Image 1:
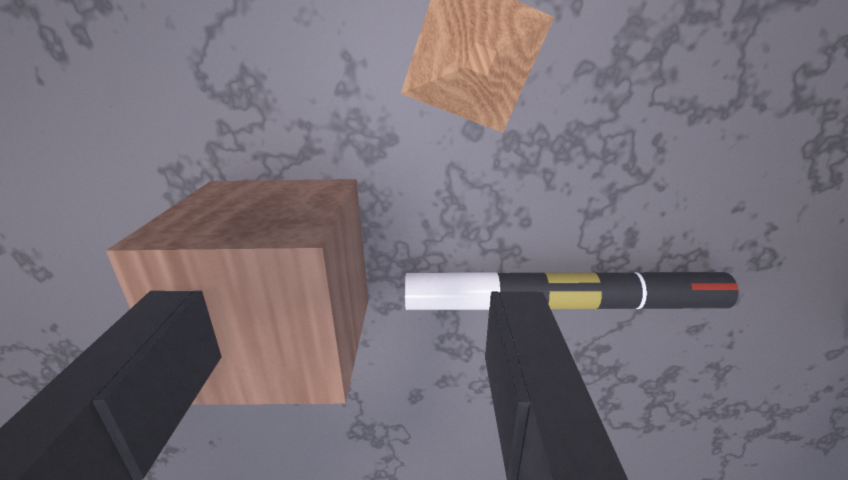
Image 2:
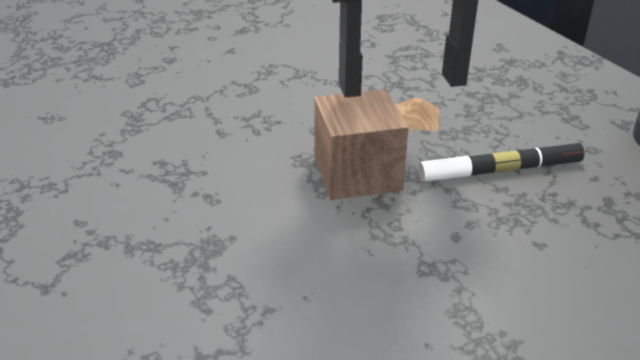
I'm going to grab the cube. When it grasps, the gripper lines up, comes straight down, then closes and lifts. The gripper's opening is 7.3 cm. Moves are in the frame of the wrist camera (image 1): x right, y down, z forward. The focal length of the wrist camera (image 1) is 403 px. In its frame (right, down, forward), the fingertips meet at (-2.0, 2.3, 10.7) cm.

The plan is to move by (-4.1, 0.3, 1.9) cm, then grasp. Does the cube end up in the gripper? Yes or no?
Yes
